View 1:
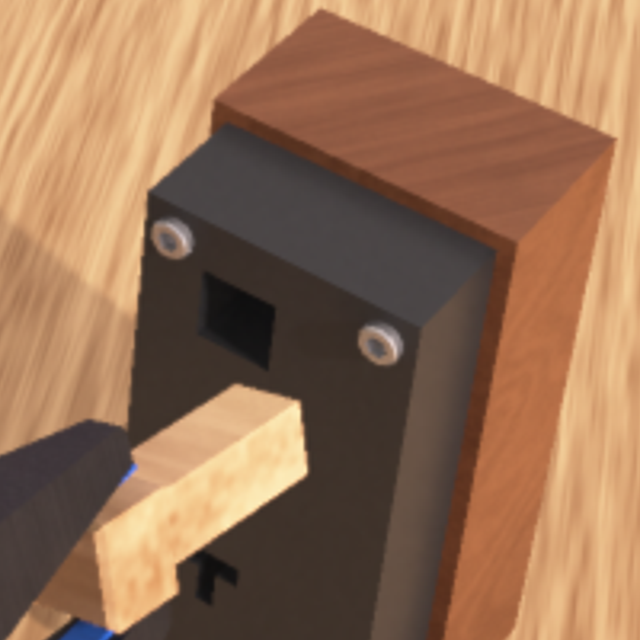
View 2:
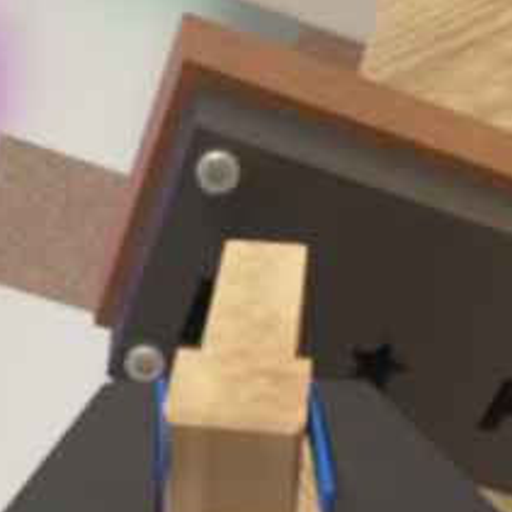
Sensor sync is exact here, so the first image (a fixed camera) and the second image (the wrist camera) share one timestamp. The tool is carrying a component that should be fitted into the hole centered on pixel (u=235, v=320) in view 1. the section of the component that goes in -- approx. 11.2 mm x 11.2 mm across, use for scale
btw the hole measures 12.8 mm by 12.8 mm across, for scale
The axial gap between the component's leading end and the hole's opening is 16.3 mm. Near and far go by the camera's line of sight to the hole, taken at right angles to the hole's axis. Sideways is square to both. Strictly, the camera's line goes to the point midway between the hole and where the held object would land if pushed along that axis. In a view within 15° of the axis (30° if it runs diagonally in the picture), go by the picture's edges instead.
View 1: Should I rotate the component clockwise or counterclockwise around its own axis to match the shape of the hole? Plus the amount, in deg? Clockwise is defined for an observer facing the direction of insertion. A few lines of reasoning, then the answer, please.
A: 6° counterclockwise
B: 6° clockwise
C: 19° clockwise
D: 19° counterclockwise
Across its leading end, its midline runs from (267, 392) to (275, 464)
Matched to the hole, that would run from (277, 397) to (265, 459)
So it's rolled about 19° counterclockwise
Final answer: C
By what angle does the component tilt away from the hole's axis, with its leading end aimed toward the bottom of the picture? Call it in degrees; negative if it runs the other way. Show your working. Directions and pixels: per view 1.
Leading end at (271, 428)
30 mm back along its center line: (133, 519)
If it were straight, that would be at (150, 551)
The difference has a component of 34.7 px toward the top of the picture
At about 7.63 px/mm, that's 34.7 / 7.63 = 4.5 mm
Its tail end leans asin(4.5 / 30) = 9° that way, so its leading end points toward the bottom of the picture
Final answer: 9
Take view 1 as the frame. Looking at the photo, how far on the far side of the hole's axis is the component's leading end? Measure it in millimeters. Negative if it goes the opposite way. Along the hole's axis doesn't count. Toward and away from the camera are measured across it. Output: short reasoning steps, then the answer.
View 1: leading end at (271, 428), hole at (235, 320)
View 2: leading end at (264, 277), hole at (225, 320)
Let g be the gap along the axis, d the offset away from view 1's camera, and s the offset downward in view 1
s ≈ 14.5 mm
In view 1 it looks 6.9 mm out along the axis: 0.76 g + 0.65 d - 0.01 s = 6.9
In view 2 it looks 6.2 mm across the axis (right is positive): 0.63 d + 0.78 s = 6.2
Solving: g = 16.2 mm, d = -8.1 mm
Final answer: -8.1
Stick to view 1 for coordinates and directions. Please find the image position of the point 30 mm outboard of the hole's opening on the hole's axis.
(119, 432)
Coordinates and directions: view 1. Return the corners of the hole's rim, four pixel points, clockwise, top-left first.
(202, 269), (276, 307), (268, 371), (196, 333)
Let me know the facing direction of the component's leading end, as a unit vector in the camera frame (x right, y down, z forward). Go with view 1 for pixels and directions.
[0.70, -0.29, 0.65]
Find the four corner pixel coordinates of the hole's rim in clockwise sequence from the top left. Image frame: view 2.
(202, 275), (275, 299), (247, 362), (176, 341)
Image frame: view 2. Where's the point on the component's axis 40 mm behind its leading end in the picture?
(235, 450)
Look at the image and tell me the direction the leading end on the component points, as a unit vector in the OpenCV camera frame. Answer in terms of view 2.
[0.15, -0.62, 0.77]
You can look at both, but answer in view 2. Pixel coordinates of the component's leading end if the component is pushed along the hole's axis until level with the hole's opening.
(258, 231)
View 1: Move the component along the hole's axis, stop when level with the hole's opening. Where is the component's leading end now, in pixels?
(331, 367)
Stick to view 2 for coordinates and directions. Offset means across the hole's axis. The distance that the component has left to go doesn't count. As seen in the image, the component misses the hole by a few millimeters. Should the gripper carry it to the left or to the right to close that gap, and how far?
To the left, 6.8 mm
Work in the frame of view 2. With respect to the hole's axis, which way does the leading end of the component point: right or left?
Right
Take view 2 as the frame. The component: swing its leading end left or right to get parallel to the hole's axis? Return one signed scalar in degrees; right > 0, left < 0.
-9
